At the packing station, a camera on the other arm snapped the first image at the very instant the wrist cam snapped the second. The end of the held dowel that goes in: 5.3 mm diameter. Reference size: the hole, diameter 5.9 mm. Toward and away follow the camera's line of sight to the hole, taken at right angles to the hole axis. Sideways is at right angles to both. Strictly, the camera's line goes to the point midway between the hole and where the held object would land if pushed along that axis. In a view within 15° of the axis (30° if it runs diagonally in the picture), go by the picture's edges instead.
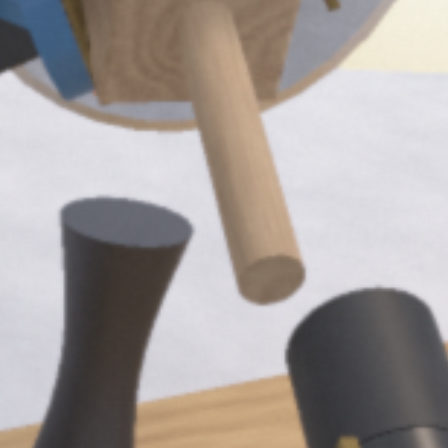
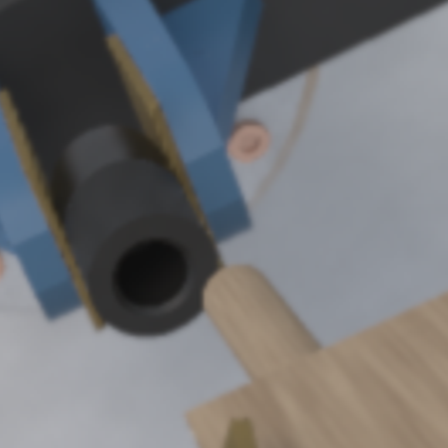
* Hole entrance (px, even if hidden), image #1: (360, 344)
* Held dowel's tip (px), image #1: (271, 280)
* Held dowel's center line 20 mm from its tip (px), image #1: (228, 117)
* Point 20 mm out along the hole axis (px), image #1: (312, 180)
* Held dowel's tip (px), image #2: (236, 296)
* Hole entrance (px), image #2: (153, 277)
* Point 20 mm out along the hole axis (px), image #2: (201, 379)
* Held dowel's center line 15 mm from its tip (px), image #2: (285, 362)
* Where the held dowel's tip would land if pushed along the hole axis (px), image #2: (214, 258)
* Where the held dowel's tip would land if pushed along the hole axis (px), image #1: (289, 352)
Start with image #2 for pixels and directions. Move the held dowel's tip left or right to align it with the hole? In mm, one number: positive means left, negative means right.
5.0
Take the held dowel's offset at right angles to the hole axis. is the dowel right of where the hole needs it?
yes
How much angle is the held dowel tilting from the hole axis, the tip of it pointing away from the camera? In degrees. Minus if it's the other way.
3.4
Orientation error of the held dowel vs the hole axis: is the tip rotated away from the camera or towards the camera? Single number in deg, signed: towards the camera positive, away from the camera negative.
-3.4
